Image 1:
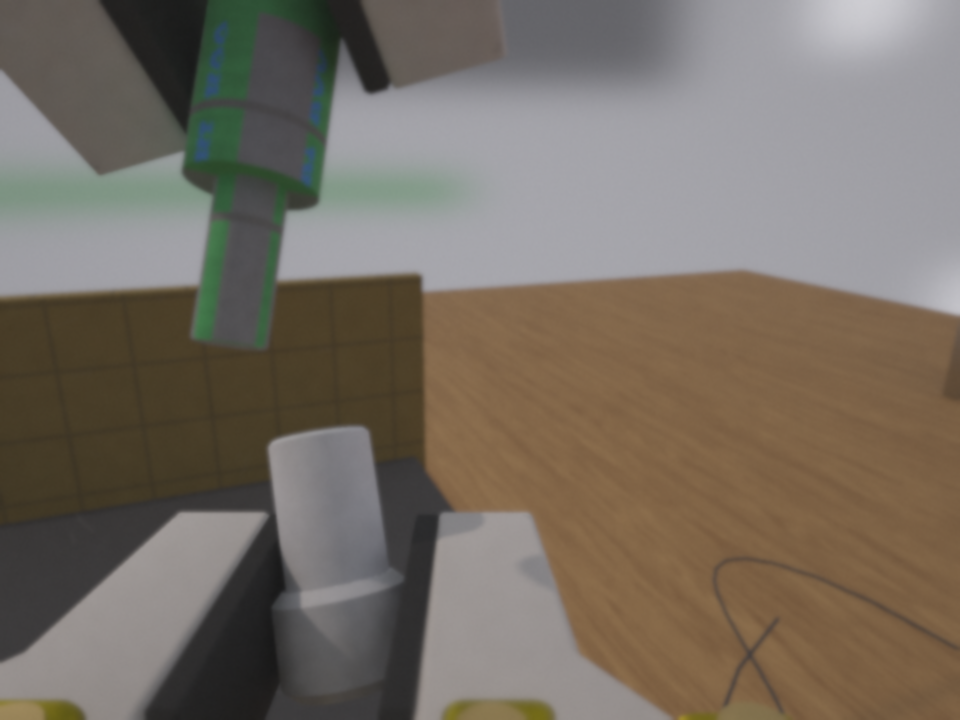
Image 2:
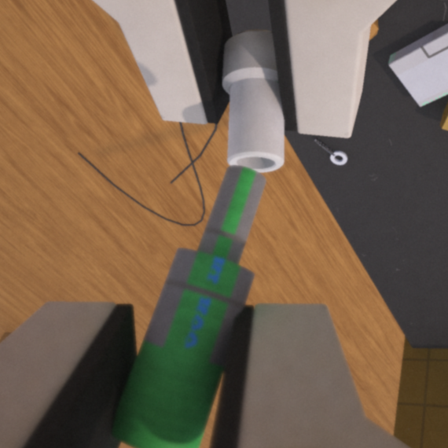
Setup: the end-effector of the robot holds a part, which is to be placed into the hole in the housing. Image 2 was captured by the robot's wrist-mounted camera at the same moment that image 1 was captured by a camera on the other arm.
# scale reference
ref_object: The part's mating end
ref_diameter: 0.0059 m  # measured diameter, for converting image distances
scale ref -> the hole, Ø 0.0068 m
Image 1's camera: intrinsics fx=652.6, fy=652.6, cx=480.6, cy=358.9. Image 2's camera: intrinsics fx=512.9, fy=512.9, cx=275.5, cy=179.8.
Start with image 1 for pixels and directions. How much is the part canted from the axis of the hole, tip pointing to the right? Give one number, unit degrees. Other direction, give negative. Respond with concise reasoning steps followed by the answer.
Tip at [229, 344]
20 mm back along its center line: [263, 112]
If it were straight, that would be at [203, 123]
The difference has a component of 61.6 px to the right
At about 12.33 px/mm, that's 61.6 / 12.33 = 5.0 mm
Its rear end leans asin(5.0 / 20) = 14° that way, so its tip points to the left
Answer: -14
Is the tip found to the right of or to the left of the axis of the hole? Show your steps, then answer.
Tip at [229, 344], hole at [318, 435]
Gap along the axis ≈ 7.0 mm
Pushed straight in, it lands at [239, 429]
Its miss has a component of 76.8 px to the left
Scale that way ≈ 11.53 px/mm
Offset = 76.8 / 11.53 = 6.7 mm
Answer: Left
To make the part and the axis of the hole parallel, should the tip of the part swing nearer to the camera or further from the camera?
Nearer
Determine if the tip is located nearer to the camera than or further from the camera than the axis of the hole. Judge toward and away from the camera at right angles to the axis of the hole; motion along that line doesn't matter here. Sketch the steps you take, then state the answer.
Image 1: tip at [229, 344], hole at [318, 435]
Image 2: tip at [247, 173], hole at [255, 164]
Let g be the gap along the axis, d the offset away from image 1's camera, and s the offset to the right in image 1
s ≈ -6.7 mm
In image 1 it looks 8.4 mm out along the axis: 0.99 g - 0.11 d - 0.01 s = 8.4
In image 2 it looks -1.2 mm across the axis (right is positive): 0.51 d - 0.86 s = -1.2
Solving: g = 6.9 mm, d = -13.7 mm
Answer: Nearer
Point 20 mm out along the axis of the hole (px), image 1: [293, 252]
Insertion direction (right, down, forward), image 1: [0.18, 0.97, -0.18]
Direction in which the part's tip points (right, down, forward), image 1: [-0.10, 0.99, -0.11]
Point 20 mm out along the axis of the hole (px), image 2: [252, 278]
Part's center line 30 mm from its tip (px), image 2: [172, 388]
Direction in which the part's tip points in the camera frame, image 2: [0.30, -0.90, 0.31]
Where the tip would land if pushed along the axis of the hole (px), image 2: [248, 129]
